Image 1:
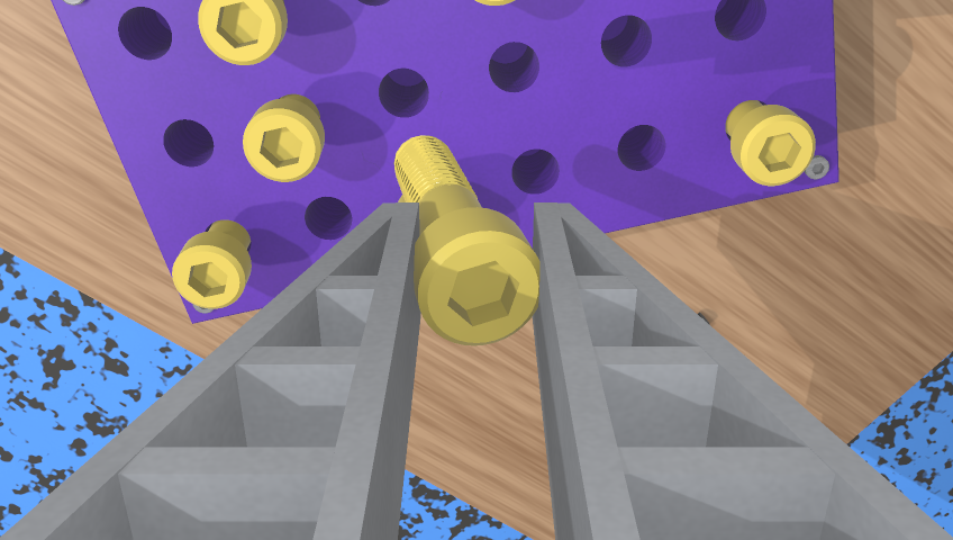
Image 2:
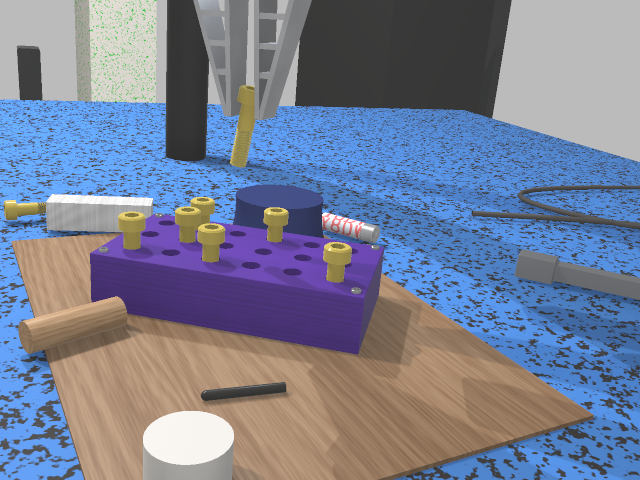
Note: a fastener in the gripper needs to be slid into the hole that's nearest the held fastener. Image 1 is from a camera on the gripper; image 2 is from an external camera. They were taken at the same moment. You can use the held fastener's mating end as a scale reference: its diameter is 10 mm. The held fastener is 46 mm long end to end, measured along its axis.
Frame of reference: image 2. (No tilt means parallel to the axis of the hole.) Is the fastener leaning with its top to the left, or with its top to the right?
Top to the right
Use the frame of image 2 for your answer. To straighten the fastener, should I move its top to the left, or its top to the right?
Top to the left
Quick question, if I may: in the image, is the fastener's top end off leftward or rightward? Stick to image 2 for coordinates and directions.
It is off 8° rightward.
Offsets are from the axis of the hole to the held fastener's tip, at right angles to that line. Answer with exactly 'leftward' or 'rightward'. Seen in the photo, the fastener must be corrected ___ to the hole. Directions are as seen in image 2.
leftward
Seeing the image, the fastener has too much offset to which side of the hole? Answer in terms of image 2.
The right
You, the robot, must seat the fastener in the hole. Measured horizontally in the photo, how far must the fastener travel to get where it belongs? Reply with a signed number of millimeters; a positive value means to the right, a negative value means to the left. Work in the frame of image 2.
-5.6 mm
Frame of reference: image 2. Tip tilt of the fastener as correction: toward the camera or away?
As correction, the tip should be tilted 5° toward the camera.
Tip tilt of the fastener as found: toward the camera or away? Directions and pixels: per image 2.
As found, the tip is tilted 5° away from the camera.
